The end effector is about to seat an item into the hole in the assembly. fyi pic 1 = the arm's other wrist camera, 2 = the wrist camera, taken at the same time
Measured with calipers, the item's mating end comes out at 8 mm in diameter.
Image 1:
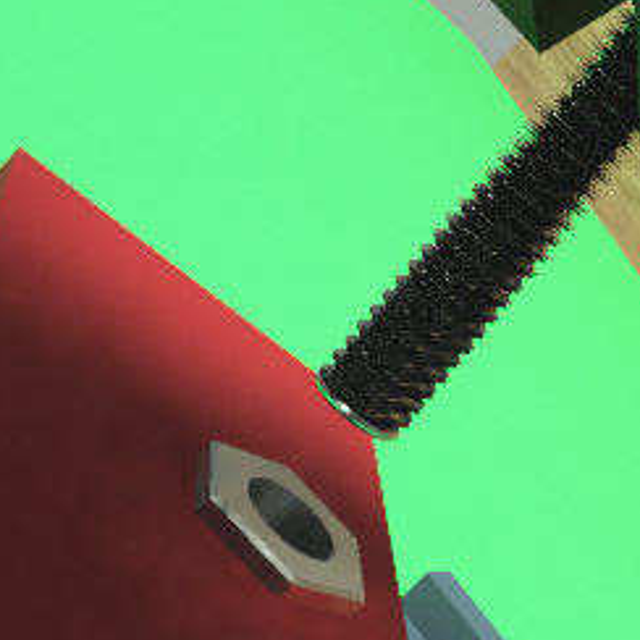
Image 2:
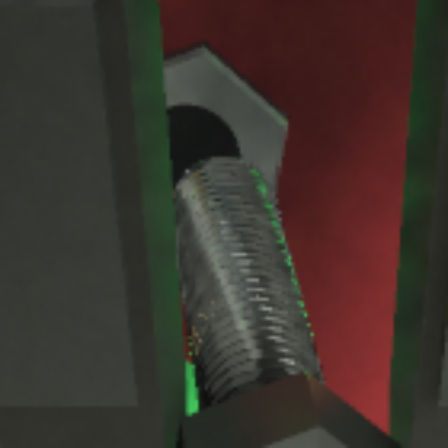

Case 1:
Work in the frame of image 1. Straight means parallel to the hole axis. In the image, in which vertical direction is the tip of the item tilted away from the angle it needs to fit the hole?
Down

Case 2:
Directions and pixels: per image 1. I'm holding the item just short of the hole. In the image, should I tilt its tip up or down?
Up

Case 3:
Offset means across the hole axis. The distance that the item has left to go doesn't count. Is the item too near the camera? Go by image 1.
No

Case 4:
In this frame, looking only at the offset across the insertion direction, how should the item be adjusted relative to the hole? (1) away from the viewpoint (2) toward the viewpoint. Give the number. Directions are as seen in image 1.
2

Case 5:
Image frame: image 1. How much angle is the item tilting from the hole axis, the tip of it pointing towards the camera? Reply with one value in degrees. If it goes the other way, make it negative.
+2

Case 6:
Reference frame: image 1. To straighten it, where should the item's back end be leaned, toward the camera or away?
It should be leaned toward the camera.

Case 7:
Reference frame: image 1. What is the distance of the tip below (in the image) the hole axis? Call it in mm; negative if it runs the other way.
-2

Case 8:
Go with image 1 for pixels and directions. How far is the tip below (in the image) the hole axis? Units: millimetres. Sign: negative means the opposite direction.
-2
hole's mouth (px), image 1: (291, 518)
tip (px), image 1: (354, 409)
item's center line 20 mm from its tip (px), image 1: (526, 202)
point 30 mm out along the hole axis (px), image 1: (578, 237)
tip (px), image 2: (222, 208)
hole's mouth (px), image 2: (187, 161)
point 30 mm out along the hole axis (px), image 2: (168, 324)
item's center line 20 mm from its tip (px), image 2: (245, 319)
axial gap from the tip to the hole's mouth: 9 mm
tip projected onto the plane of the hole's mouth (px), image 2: (225, 166)
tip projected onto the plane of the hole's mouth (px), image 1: (273, 489)
